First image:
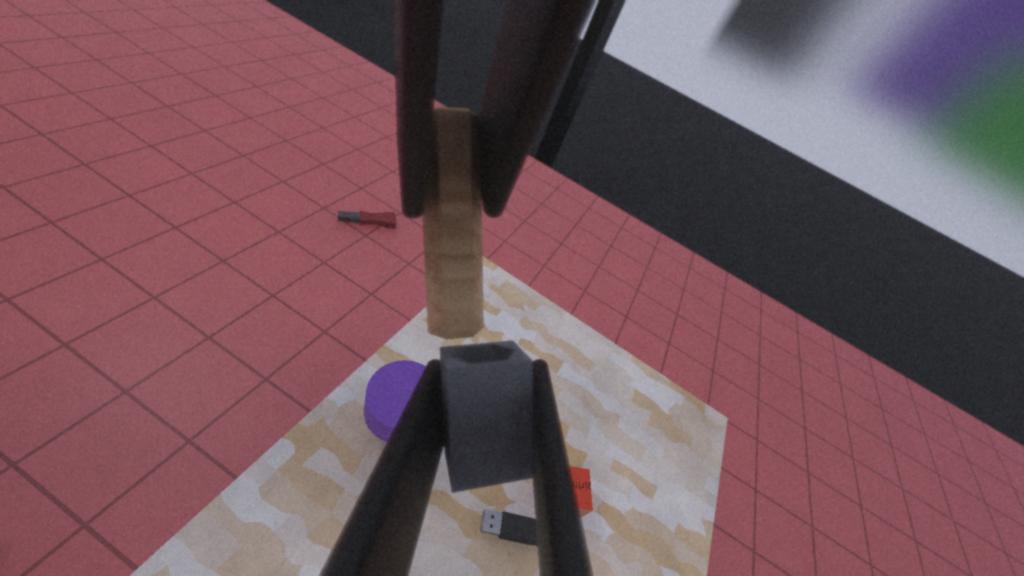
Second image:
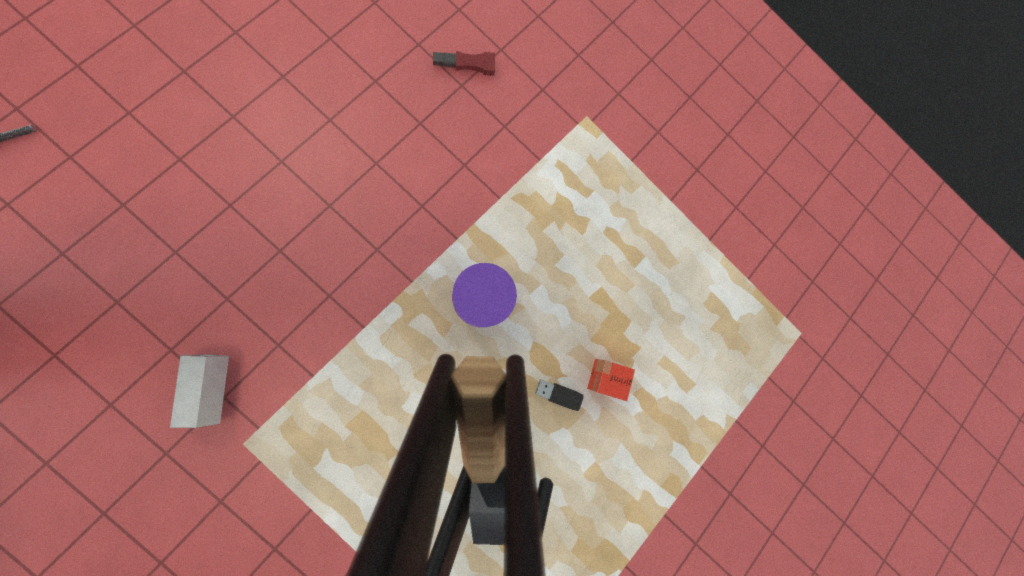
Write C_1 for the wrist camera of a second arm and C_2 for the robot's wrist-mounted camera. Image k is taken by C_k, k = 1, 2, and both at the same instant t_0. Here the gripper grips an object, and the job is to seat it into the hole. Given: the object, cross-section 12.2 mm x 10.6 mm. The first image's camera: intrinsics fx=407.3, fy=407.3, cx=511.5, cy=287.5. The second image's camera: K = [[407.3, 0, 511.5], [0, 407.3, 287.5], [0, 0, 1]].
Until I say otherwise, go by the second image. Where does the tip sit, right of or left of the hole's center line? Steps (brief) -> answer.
Tip at (484, 464), hole at (501, 485)
Gap along the axis ≈ 4.1 mm
Pushed straight in, it lands at (484, 471)
Its miss has a component of 16.0 px left
Scale that way ≈ 3.43 px/mm
Offset = 16.0 / 3.43 = 4.7 mm
So: left
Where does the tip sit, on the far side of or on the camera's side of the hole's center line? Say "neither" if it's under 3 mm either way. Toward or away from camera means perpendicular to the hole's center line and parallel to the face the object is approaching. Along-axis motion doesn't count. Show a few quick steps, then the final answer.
The second image: tip at (484, 464), hole at (501, 485)
The first image: tip at (456, 331), hole at (483, 353)
Let g be the gap along the axis, d the offset away from the second image's camera, and s the offset to the right in the second image
s ≈ -4.7 mm
In the second image it looks 5.4 mm out along the axis: 0.39 g + 0.92 d + 0.04 s = 5.4
In the first image it looks 4.8 mm out along the axis: 0.95 g + 0.29 d + 0.08 s = 4.8
Solving: g = 4.1 mm, d = 4.3 mm
So: far side
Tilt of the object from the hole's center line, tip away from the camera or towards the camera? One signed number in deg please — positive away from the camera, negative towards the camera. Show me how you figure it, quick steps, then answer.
If it were straight, the object would be seen about 26° from end-on
It's seen about 24° from end-on
Its rear end leans 26 - 24 = 2° towards the camera, so its tip points away from the camera
So: 2
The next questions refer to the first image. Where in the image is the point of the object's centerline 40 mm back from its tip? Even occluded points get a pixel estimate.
(450, 137)
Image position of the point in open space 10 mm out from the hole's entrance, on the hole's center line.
(481, 306)
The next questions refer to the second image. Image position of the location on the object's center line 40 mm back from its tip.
(479, 386)
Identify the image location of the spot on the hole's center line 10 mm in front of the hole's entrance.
(501, 469)
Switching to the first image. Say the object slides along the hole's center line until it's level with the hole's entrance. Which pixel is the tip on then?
(457, 350)
